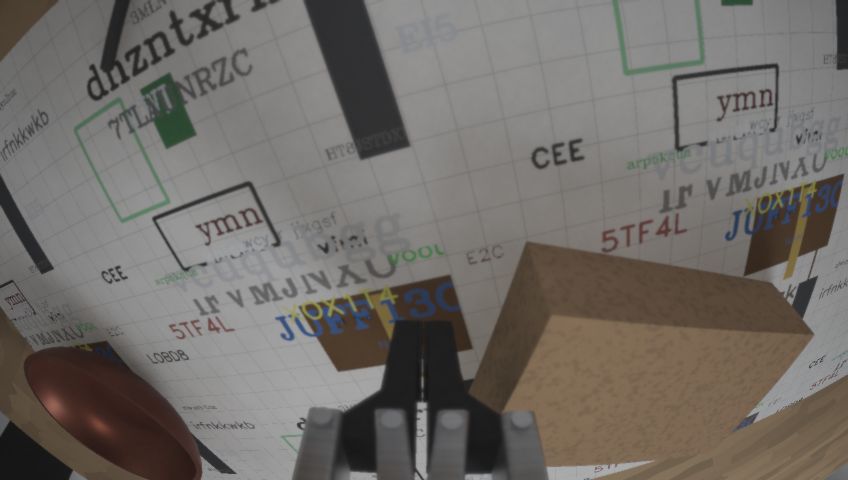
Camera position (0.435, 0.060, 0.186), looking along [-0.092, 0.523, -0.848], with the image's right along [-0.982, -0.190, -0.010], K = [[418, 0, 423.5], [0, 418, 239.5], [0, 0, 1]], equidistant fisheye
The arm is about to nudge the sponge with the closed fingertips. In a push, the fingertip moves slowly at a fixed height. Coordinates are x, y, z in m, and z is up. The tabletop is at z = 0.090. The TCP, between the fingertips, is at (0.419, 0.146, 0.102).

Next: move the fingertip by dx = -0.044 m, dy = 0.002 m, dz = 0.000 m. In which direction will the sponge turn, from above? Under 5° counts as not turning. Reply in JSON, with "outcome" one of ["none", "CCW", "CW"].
{"outcome": "none"}

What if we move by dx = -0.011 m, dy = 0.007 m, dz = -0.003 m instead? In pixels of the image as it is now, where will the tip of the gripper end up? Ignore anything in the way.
(453, 354)
